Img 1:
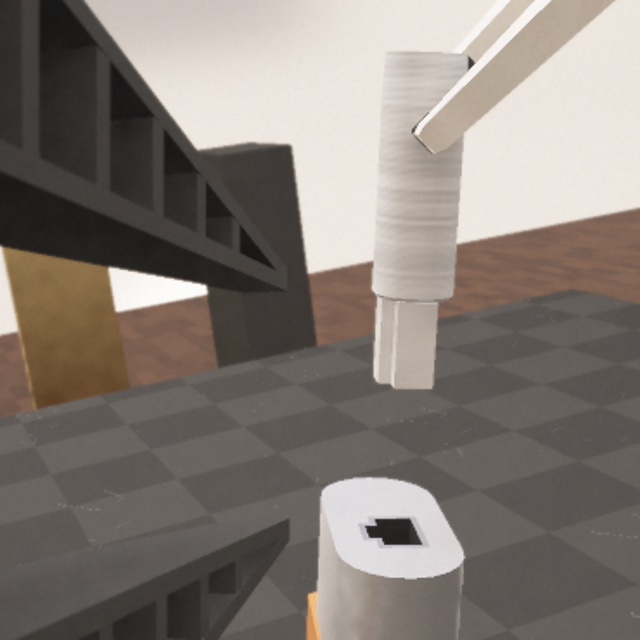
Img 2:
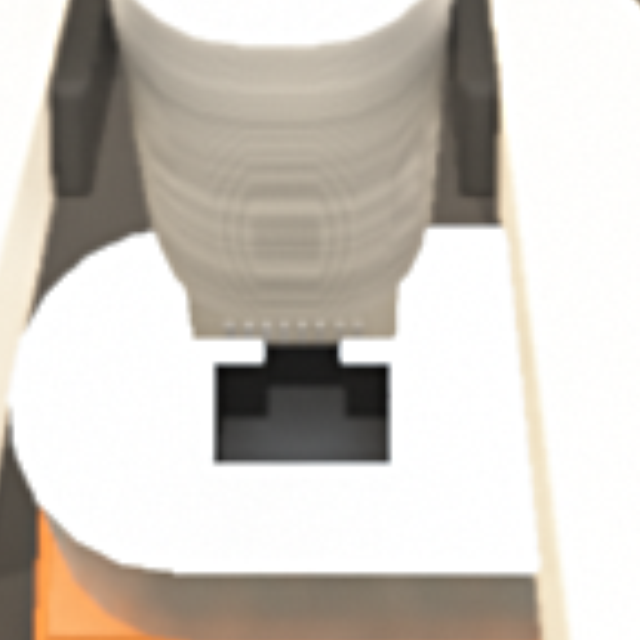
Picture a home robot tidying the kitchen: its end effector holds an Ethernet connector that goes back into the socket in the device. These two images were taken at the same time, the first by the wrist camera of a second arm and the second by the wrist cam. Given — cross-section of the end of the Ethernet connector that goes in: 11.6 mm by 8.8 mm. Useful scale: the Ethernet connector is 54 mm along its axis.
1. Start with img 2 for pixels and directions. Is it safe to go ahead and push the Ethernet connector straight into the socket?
Yes. It's lined up and straight, so push it straight in.
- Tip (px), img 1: [406, 380]
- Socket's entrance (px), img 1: [397, 531]
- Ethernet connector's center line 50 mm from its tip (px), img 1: [424, 80]
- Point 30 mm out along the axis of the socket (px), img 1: [407, 370]
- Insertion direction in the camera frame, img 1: [-0.04, 0.96, 0.27]
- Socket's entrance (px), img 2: [302, 411]
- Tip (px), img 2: [294, 285]
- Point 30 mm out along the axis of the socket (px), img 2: [294, 275]
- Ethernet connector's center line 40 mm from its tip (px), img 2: [284, 23]
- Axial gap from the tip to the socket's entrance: 28.2 mm
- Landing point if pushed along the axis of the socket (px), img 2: [302, 412]
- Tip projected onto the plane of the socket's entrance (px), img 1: [397, 531]
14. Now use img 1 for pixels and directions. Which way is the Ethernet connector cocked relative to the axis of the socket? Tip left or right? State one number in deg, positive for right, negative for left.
0.1
